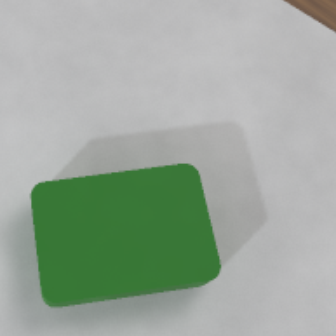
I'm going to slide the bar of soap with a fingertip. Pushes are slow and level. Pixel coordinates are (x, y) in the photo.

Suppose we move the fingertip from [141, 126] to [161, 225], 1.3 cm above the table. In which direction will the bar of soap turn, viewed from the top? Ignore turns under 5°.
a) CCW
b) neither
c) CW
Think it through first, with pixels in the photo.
In the photo, it goes mostly down.
The center of mass is at [121, 234].
The push's line passes right of the center of mass.
Pushing down, right of the center of mass, turns it clockwise.
Answer: c
